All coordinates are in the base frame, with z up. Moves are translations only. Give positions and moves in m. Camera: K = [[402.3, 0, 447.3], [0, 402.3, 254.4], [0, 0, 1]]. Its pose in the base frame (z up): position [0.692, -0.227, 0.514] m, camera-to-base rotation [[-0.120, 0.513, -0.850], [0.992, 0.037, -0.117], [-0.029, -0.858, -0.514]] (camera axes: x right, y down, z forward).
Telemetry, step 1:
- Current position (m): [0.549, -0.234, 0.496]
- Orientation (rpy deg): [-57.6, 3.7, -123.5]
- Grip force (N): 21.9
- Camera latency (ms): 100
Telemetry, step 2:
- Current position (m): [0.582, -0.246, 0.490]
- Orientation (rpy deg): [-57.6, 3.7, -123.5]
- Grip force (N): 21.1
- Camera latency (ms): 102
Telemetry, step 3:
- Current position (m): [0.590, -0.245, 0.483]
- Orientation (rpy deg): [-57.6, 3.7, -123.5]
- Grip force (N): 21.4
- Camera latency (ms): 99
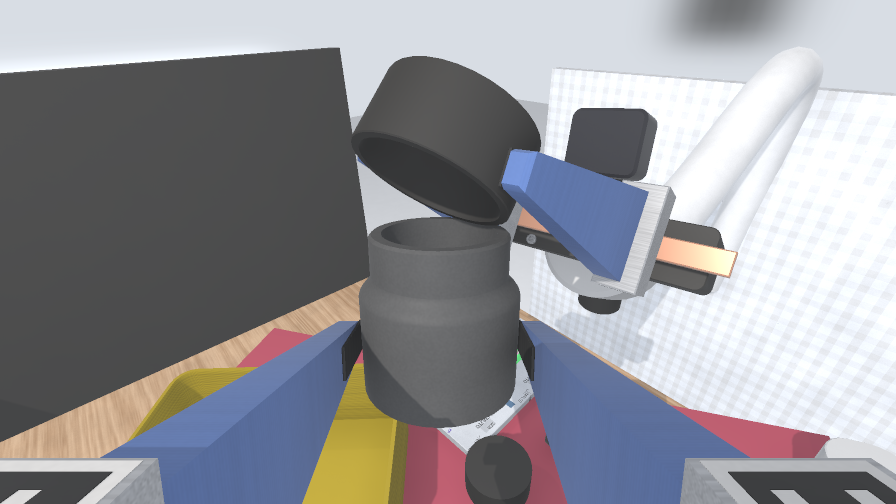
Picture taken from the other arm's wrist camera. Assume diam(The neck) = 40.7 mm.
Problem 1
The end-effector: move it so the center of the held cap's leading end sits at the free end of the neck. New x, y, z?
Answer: [0.589, -0.243, 0.469]
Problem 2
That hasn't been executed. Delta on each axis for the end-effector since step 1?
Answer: [0.041, -0.011, -0.013]
